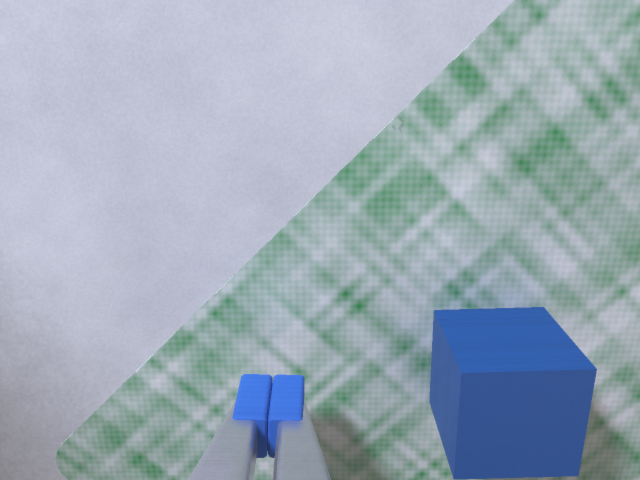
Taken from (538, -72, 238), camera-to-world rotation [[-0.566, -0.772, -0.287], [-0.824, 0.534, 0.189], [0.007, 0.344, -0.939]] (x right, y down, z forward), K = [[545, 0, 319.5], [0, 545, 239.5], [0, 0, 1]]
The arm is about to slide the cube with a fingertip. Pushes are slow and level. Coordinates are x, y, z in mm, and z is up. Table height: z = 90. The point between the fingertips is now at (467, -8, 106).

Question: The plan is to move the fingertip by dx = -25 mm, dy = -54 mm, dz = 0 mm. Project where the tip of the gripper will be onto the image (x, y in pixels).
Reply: (480, 360)

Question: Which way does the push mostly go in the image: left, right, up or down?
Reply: right

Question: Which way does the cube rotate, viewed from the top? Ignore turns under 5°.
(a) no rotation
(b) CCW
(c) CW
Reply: c

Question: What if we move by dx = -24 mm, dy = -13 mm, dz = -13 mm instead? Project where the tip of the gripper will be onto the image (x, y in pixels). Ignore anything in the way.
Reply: (354, 398)

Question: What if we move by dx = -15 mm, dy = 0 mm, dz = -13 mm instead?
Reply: (304, 400)

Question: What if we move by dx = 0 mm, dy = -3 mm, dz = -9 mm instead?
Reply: (284, 368)
